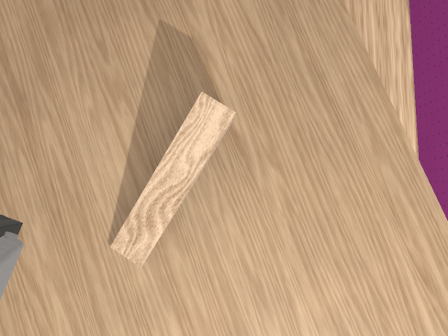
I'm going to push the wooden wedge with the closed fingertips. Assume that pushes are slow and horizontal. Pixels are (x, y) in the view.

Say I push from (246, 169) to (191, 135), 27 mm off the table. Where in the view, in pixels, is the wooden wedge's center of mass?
(184, 161)

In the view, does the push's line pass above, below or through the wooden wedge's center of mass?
Above it

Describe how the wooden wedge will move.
It slides, and turns counterclockwise by about 20° (seen from above).
